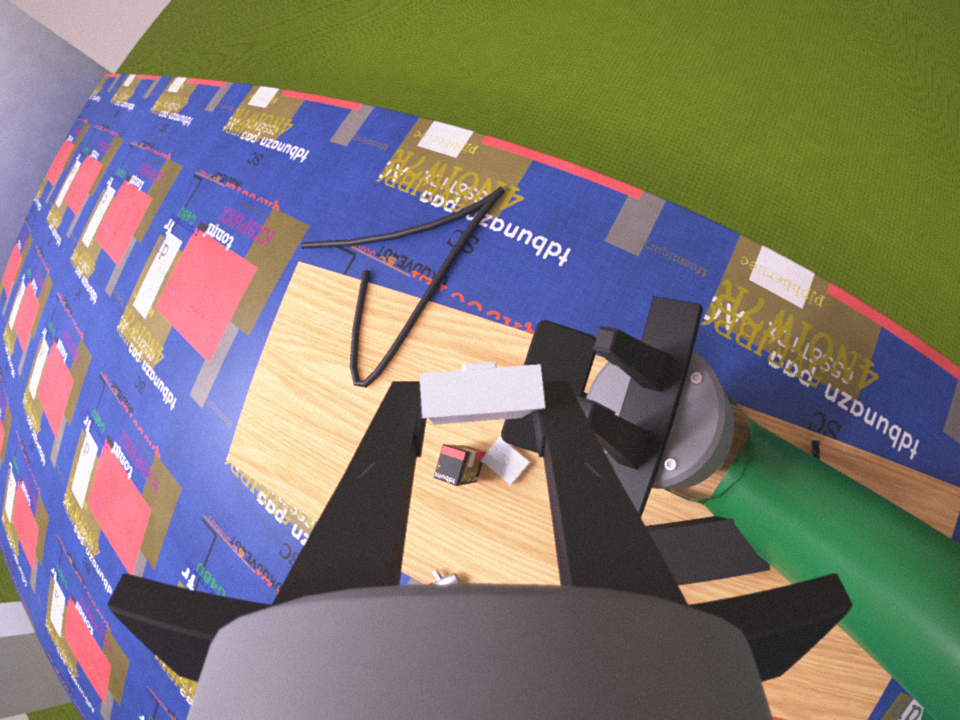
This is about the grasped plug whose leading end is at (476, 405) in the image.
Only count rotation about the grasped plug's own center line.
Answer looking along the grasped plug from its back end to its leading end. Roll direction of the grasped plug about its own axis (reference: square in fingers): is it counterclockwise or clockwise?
Counterclockwise
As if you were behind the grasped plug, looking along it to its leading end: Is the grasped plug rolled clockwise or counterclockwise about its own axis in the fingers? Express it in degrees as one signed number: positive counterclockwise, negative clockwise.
4.8
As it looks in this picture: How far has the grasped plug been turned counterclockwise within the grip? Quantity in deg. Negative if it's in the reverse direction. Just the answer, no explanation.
4.8
